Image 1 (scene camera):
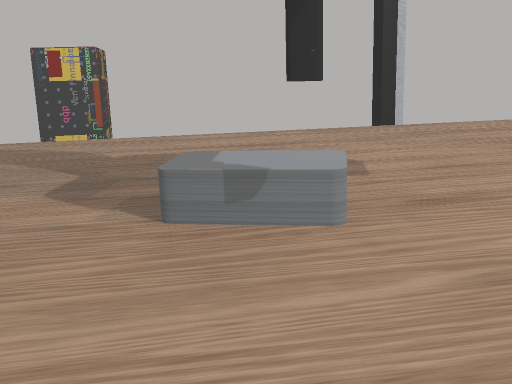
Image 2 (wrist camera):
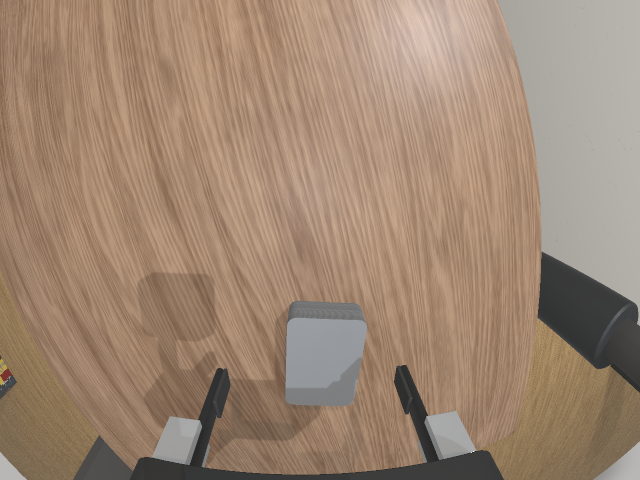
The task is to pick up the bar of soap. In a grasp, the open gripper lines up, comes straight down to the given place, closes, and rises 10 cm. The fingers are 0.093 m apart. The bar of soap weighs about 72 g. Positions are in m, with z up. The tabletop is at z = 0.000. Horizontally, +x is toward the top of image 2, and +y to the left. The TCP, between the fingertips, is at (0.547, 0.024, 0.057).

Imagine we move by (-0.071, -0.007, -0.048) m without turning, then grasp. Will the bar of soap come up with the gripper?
No

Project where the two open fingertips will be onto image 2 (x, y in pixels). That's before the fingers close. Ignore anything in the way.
(263, 402) and (378, 399)

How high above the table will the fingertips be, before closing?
0.009 m

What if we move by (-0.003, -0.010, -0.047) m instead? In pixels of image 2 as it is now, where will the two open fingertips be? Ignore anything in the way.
(258, 336) and (392, 332)

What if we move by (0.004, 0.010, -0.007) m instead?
(214, 363) and (376, 363)

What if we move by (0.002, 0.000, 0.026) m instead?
(218, 407) and (407, 404)
